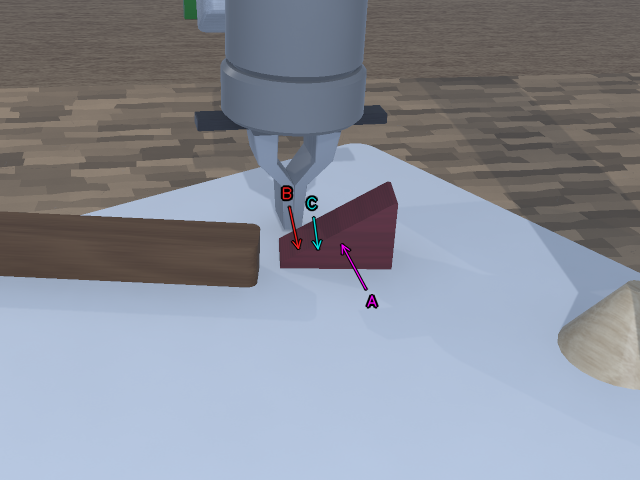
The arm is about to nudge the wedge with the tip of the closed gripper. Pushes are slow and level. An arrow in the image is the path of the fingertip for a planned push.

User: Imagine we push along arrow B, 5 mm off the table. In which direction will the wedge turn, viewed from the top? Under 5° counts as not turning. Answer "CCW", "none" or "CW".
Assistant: CCW
